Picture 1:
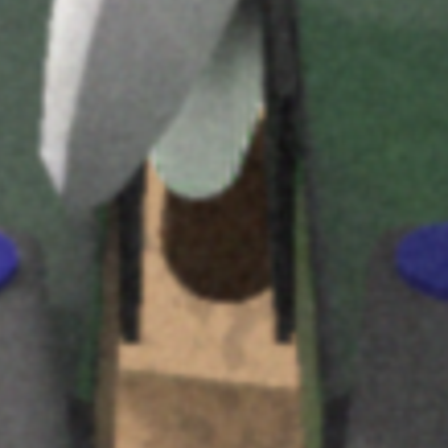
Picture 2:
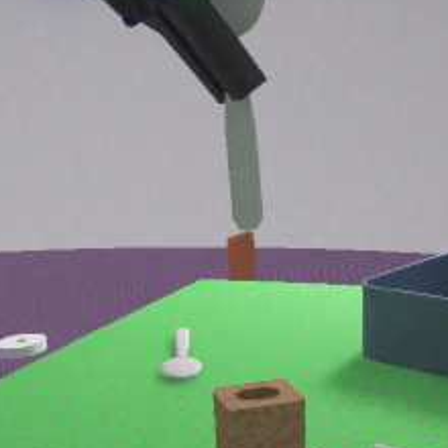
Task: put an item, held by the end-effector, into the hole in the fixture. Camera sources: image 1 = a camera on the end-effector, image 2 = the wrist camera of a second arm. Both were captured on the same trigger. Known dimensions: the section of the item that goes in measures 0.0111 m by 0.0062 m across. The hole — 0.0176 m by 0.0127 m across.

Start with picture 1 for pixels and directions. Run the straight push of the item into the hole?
Not yet. Twist the item 14 deg counterclockwise, as seen from its rear end. Then push it straight in.
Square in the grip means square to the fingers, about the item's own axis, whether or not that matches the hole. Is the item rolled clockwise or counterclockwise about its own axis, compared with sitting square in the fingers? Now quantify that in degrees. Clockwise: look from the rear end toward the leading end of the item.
21 deg clockwise
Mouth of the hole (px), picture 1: (230, 208)
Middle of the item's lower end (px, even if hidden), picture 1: (209, 123)
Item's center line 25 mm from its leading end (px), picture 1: (208, 77)
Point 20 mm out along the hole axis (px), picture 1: (231, 188)
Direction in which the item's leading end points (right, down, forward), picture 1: [0.01, 0.28, 0.96]
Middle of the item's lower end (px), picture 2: (248, 229)
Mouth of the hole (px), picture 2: (258, 393)
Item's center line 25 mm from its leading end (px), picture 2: (243, 161)
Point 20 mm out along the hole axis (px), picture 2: (255, 343)
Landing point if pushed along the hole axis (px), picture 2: (257, 391)
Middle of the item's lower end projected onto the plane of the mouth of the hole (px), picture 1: (209, 200)
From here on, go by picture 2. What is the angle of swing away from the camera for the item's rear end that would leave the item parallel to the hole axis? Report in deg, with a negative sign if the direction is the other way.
0
